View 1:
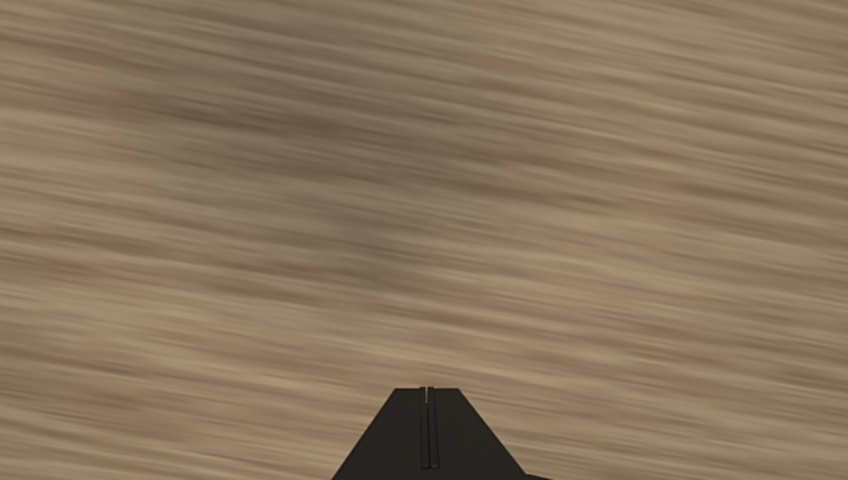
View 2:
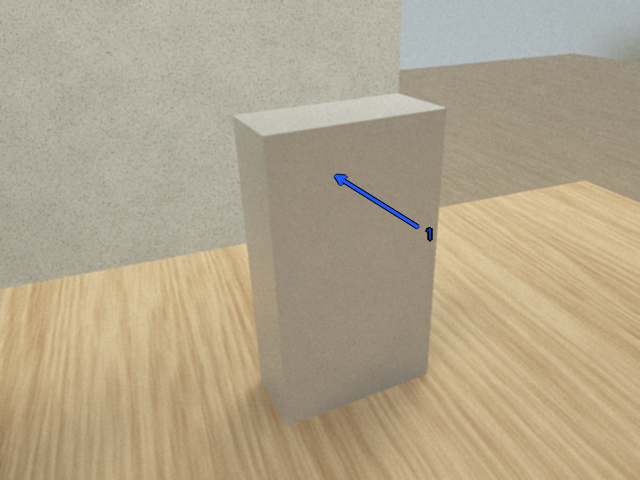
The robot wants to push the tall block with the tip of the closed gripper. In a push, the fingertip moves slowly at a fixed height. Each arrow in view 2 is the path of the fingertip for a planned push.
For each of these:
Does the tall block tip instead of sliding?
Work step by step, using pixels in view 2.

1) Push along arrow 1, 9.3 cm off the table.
Center of mass: (341, 260)
Path: (417, 226) to (336, 176)
The push is 9.3 cm up, and the edge of the base is 1.6 cm past the center of mass.
Tipping takes table friction over about 0.2, and most tables have more.
Answer: Yes.
